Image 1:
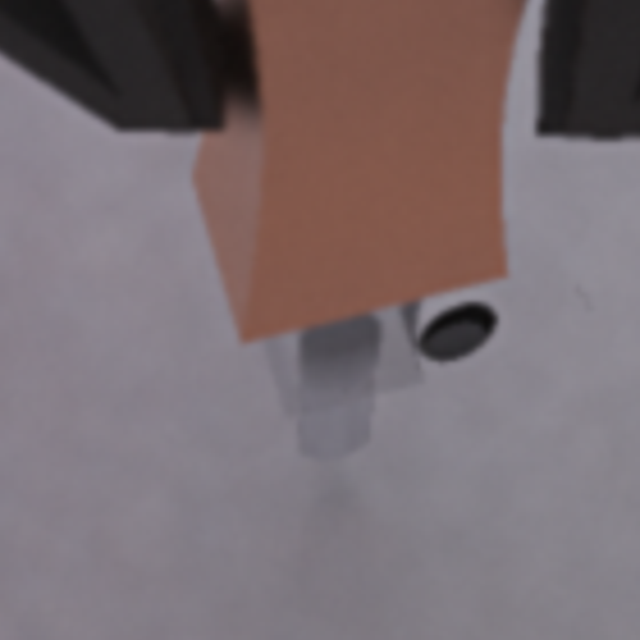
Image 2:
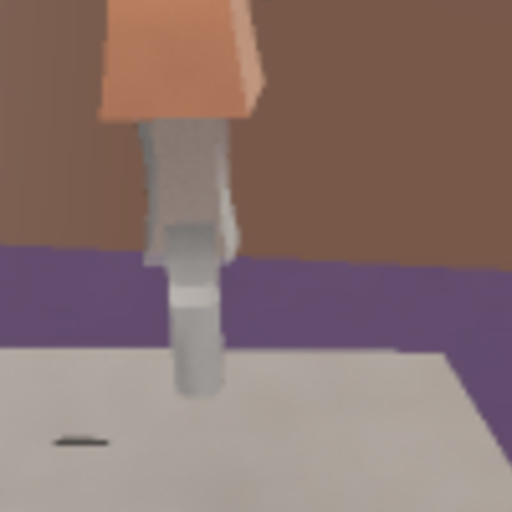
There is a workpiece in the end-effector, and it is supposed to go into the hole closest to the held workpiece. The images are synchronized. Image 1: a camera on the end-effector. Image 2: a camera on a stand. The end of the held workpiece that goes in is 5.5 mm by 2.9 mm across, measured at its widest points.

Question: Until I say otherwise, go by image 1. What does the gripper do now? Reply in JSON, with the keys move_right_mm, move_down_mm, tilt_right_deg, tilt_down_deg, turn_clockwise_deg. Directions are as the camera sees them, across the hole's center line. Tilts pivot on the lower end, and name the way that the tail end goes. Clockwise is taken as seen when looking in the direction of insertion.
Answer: {"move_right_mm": 9.4, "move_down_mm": -9.5, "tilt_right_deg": -1, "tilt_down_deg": 13, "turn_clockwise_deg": -13}
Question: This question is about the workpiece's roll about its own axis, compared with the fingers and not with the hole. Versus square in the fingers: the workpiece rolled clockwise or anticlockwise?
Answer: Anticlockwise
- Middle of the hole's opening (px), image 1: (457, 332)
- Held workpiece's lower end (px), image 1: (333, 445)
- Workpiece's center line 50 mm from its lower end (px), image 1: (358, 71)
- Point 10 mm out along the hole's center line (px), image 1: (467, 300)
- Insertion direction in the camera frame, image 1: [0.02, 0.11, 0.99]
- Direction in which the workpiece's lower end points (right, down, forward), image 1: [0.01, 0.33, 0.94]
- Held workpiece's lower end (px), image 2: (199, 393)
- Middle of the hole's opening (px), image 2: (81, 442)
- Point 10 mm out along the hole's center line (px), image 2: (85, 349)
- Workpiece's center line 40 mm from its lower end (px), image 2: (179, 43)
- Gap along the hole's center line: 4.7 mm
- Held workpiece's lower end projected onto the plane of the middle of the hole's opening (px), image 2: (197, 436)
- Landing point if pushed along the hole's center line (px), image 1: (333, 456)
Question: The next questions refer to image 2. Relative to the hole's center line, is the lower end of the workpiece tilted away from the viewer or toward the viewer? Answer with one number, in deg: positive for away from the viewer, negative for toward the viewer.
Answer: +11.2
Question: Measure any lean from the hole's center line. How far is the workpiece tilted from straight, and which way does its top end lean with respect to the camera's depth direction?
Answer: 11.2 degrees, top end toward the camera
